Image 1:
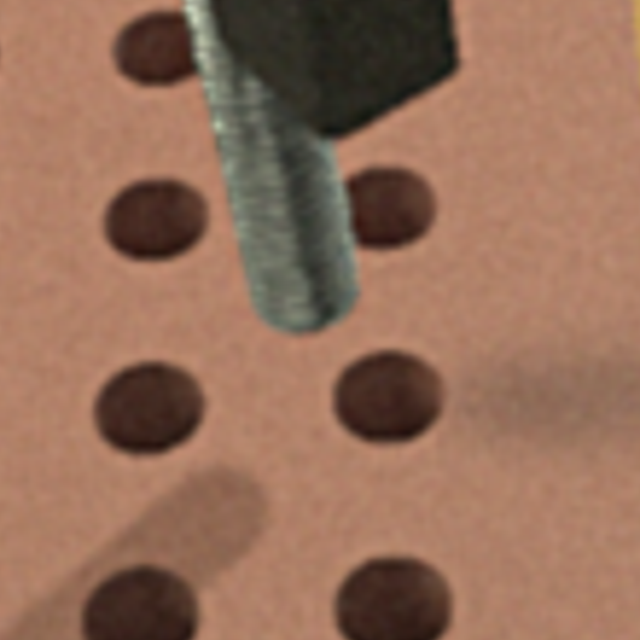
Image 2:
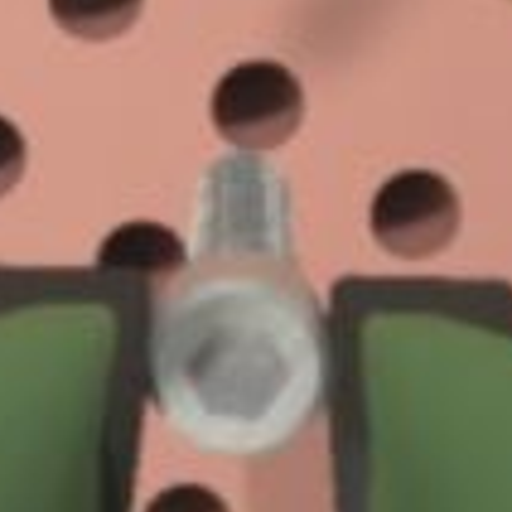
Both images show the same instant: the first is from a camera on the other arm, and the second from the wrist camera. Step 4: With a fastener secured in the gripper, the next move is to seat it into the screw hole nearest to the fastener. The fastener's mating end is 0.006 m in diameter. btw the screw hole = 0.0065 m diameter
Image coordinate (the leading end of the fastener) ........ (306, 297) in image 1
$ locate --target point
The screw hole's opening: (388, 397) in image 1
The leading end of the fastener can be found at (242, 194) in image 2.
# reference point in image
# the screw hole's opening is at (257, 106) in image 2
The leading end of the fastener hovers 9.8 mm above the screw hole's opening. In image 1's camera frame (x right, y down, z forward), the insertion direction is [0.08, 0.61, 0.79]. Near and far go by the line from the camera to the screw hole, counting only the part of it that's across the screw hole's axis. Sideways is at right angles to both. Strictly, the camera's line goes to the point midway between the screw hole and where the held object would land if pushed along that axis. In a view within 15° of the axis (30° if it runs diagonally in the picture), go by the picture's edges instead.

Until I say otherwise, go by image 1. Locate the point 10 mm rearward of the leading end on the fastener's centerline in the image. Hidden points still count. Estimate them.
(279, 164)
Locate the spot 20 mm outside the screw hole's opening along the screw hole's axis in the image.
(365, 172)
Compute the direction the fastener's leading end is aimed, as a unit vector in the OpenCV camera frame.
[0.13, 0.69, 0.71]
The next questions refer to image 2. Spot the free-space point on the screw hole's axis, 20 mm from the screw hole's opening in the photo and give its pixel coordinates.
(298, 192)
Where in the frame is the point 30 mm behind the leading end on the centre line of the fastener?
(237, 361)
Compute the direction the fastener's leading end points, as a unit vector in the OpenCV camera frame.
[0.01, -0.11, 0.99]
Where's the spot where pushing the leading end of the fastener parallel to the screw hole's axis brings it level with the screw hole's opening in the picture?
(225, 151)
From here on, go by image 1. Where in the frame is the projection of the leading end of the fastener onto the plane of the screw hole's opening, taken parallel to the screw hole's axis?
(320, 401)
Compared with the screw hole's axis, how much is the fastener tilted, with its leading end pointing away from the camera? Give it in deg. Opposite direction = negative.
-6.4
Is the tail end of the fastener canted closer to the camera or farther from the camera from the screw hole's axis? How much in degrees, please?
farther, 6.4 deg
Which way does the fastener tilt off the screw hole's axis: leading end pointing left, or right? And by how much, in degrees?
right, 2.8 deg
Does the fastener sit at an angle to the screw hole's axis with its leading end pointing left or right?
right
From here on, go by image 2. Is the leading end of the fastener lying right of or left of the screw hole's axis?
left
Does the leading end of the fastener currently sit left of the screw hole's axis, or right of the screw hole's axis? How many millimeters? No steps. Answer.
left, 3.2 mm
